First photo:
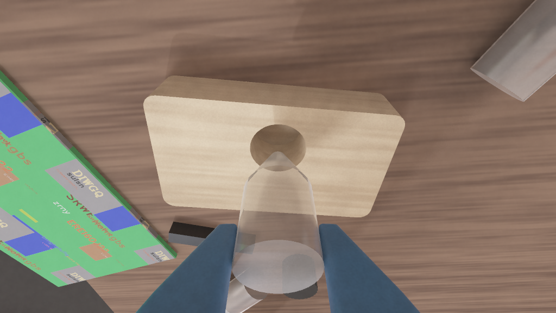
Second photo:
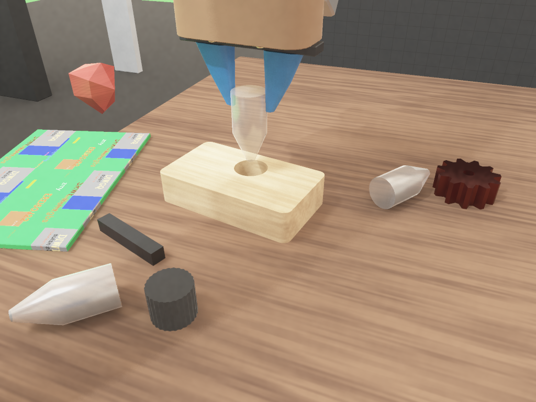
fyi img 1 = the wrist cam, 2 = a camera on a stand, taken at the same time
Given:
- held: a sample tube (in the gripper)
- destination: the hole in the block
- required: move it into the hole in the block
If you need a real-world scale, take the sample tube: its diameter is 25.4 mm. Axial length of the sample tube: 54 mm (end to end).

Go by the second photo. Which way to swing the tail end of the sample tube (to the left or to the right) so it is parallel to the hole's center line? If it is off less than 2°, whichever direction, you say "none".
none
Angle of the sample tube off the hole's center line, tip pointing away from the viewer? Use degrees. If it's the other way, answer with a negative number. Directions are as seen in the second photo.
0
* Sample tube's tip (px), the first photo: (277, 157)
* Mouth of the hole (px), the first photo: (278, 149)
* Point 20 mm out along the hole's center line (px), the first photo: (278, 176)
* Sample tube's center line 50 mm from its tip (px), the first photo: (278, 258)
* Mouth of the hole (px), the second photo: (250, 167)
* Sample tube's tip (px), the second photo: (250, 159)
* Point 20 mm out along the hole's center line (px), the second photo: (250, 144)
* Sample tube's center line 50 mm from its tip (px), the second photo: (248, 96)
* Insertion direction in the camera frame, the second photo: [0.00, 0.84, 0.55]
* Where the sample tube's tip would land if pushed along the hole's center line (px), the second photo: (250, 167)
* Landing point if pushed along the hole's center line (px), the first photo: (277, 148)
